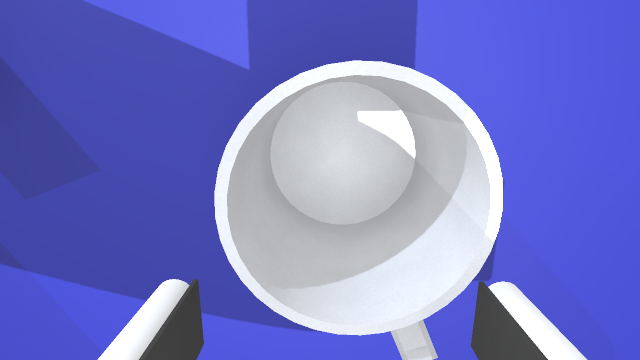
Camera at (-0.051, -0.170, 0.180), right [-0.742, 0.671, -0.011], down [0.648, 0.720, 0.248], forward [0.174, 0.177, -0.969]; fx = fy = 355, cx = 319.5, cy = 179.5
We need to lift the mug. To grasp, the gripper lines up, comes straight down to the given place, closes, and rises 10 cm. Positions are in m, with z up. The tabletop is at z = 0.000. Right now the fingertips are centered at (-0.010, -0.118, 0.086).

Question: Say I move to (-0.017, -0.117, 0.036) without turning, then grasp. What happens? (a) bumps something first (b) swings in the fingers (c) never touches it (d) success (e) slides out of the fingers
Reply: d

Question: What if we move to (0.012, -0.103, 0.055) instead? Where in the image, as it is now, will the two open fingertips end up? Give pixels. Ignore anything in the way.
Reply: (217, 321) and (421, 323)

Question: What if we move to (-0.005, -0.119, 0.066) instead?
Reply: (208, 282) and (439, 284)

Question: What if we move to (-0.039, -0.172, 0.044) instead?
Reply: (188, 105) and (407, 105)

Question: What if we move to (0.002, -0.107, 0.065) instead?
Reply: (220, 315) and (443, 316)
